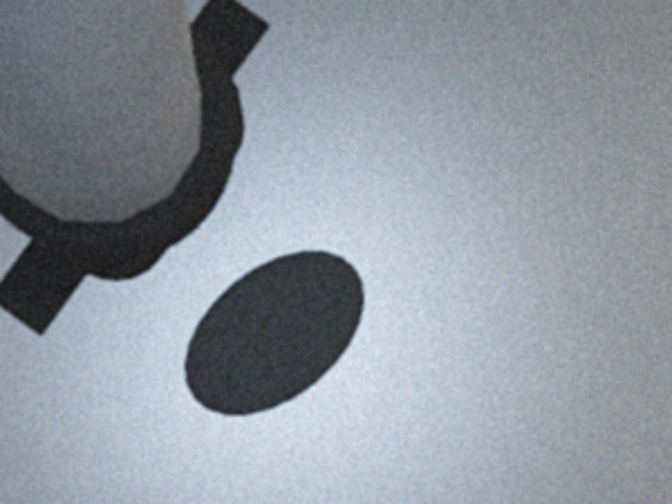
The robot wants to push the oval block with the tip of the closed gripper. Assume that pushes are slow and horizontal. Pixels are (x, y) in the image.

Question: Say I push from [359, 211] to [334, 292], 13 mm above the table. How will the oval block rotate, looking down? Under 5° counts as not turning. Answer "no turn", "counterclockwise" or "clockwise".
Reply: clockwise

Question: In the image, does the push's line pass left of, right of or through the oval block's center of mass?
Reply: Right of it

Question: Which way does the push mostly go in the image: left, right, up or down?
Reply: down
